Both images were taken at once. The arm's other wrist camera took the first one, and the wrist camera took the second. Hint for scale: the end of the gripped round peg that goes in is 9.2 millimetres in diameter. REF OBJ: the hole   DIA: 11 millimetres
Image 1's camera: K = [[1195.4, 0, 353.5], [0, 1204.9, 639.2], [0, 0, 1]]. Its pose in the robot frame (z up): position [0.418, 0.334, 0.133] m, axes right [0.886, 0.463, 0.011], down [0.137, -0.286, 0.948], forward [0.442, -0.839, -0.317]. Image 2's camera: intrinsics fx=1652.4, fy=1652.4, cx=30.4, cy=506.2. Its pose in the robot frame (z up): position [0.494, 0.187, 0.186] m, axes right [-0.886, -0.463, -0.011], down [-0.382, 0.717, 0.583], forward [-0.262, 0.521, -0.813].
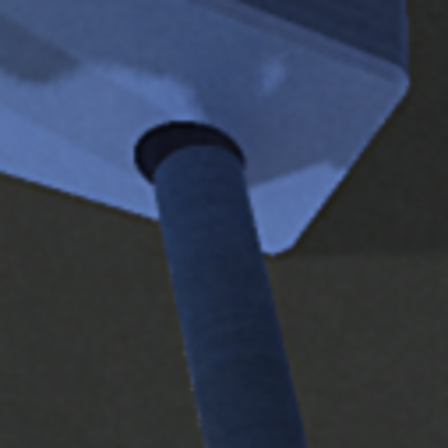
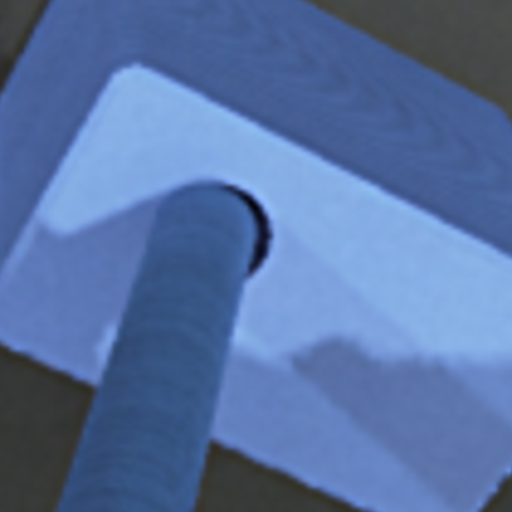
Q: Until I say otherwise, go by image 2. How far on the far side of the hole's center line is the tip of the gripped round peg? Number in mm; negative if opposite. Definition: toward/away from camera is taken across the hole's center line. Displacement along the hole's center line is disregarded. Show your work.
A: Image 2: leading end at (204, 229), hole at (211, 239)
Image 1: leading end at (198, 180), hole at (189, 161)
Let g be the gap along the axis, d the offset away from image 2's camera, and s the offset to the right in image 2
s ≈ -0.4 mm
In image 2 it looks -0.9 mm out along the axis: 0.45 g + 0.89 d = -0.9
In image 1 it looks 1.7 mm out along the axis: 0.77 g - 0.6 d + 0.23 s = 1.7
Solving: g = 1.1 mm, d = -1.6 mm
=> -1.6
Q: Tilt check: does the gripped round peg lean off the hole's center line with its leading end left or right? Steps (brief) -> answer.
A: Leading end at (204, 229)
30 mm back along its center line: (151, 418)
If it were straight, that would be at (234, 408)
The difference has a component of 83.5 px left
At about 13.35 px/mm, that's 83.5 / 13.35 = 6.3 mm
Its back end leans asin(6.3 / 30) = 12° that way, so its leading end points right
=> Right
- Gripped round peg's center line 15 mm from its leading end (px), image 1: (225, 303)
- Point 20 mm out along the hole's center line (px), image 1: (182, 337)
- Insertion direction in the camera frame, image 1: [-0.01, -0.95, 0.32]
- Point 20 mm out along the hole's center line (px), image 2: (230, 350)
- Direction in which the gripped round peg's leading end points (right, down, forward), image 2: [0.21, -0.61, 0.77]
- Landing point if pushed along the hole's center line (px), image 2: (203, 224)
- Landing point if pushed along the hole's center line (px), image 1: (199, 171)
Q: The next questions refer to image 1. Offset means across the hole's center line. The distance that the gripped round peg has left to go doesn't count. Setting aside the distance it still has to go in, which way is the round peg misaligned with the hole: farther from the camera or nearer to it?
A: Farther
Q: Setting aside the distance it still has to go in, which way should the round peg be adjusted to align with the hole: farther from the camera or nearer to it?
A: Nearer
